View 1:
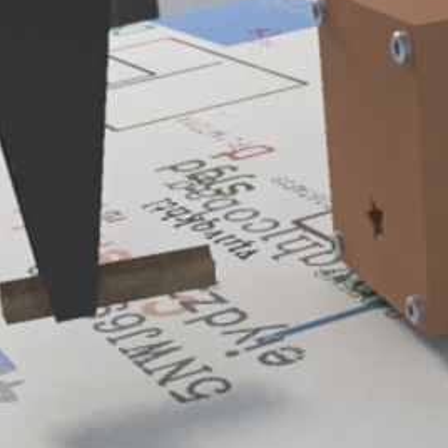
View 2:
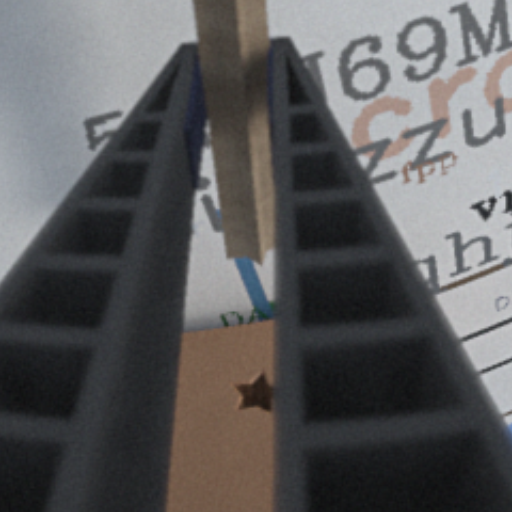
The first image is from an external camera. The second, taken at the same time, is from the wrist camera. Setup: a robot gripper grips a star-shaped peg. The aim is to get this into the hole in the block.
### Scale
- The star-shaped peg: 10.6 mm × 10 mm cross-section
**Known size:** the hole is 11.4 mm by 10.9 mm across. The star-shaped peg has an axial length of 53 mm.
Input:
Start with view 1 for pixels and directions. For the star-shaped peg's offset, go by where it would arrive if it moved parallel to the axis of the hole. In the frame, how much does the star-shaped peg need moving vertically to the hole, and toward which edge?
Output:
2.6 mm, toward the top edge

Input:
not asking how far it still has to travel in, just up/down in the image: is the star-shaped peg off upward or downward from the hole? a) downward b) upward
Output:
a

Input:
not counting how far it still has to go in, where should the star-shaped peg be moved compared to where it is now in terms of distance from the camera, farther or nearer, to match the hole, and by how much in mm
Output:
nearer, 3.8 mm

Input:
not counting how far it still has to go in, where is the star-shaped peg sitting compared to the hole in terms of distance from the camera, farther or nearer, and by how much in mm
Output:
farther, 3.8 mm

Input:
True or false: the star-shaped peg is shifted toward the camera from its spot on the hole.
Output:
False
